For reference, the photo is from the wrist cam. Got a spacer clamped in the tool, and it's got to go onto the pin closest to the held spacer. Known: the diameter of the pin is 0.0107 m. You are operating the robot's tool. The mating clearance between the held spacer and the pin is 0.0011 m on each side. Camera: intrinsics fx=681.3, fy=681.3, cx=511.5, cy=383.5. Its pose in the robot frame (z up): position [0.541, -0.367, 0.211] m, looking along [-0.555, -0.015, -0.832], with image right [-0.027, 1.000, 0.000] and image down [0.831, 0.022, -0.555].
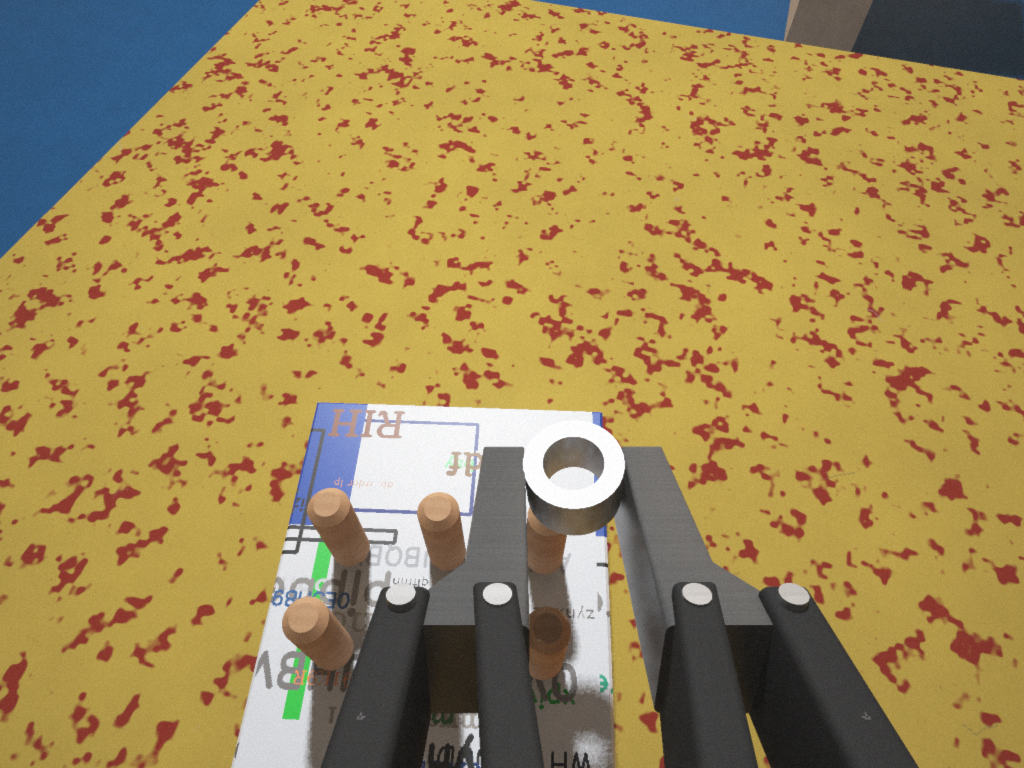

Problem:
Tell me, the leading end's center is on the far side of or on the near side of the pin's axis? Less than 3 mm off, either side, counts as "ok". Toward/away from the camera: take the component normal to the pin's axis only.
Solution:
ok

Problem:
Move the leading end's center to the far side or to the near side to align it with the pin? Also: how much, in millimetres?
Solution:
2 mm to the far side

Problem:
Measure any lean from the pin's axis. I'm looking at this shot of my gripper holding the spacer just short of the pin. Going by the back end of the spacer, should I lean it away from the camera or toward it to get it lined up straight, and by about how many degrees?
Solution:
Toward the camera, 2°

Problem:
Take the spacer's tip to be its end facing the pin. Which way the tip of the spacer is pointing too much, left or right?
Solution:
It points too much to the right.

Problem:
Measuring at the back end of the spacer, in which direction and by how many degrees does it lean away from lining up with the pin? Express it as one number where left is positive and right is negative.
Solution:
+5°

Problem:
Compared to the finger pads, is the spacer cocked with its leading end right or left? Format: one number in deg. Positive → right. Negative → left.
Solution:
5

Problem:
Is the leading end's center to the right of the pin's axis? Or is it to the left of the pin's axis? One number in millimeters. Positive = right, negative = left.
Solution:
5

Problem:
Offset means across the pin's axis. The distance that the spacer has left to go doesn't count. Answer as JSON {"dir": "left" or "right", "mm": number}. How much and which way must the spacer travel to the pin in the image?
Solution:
{"dir": "left", "mm": 5}

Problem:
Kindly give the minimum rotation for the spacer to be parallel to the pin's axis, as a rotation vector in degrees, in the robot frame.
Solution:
[-5, 3, 0]

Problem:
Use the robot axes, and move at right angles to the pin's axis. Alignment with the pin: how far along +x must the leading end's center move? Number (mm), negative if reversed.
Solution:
-3

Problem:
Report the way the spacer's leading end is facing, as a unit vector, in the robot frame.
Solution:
[0.05, 0.09, -1.00]
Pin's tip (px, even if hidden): (549, 512)
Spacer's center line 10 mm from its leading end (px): (573, 470)
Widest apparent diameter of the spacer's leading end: 94 px
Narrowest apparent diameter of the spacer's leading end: 84 px
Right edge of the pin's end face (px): (562, 514)
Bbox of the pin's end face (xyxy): [535, 500, 562, 525]
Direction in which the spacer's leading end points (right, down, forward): [0.08, 0.60, 0.80]
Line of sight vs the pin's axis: 23°

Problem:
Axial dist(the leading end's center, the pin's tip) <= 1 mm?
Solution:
No
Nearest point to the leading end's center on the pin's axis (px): (552, 479)
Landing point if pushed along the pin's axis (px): (568, 524)
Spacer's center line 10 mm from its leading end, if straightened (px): (577, 472)
